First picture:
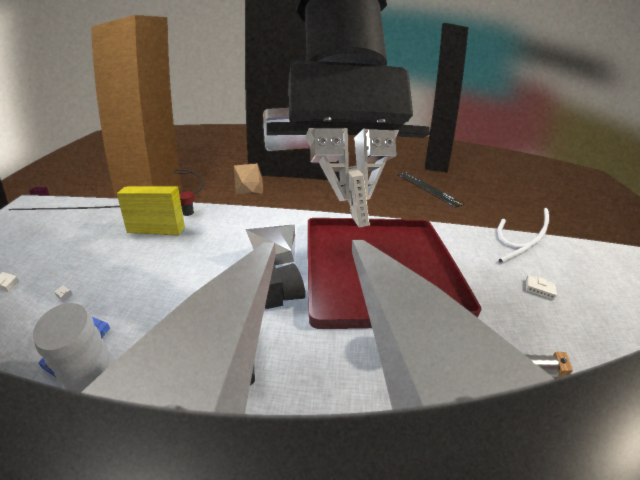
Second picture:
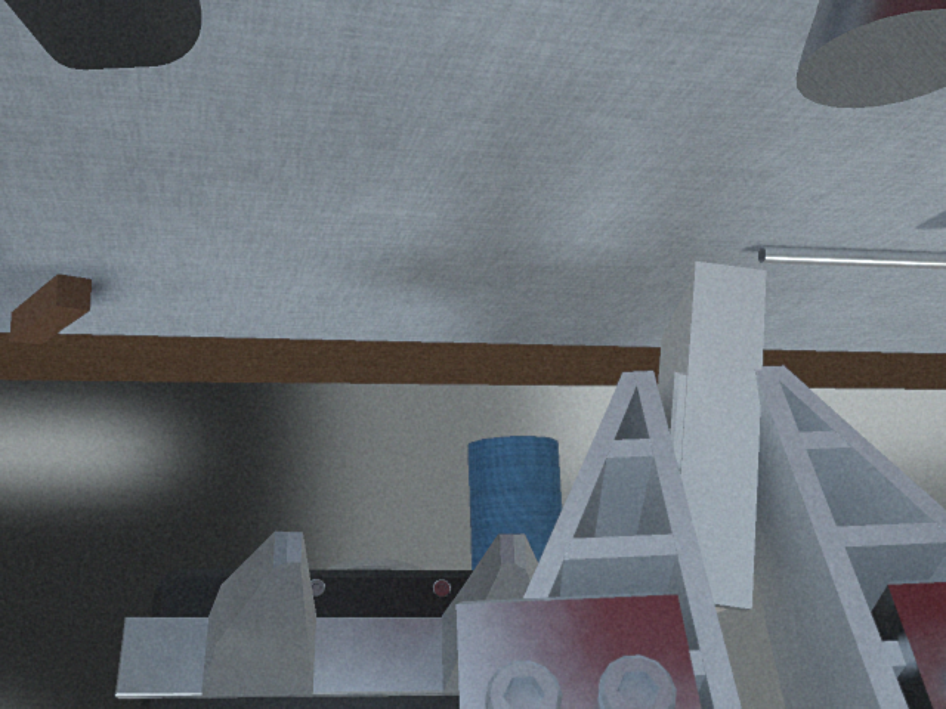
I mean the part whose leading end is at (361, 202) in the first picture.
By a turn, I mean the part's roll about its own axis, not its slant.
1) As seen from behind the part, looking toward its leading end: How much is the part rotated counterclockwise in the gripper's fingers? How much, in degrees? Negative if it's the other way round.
-11
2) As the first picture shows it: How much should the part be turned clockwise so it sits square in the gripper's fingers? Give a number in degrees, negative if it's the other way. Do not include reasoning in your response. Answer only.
+11
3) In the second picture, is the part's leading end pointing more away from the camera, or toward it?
Away
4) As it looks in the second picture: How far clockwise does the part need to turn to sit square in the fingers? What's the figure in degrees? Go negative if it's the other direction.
-11
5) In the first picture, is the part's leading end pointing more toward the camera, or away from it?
Toward
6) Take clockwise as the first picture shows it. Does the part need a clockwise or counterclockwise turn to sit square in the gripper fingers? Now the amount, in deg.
11° clockwise
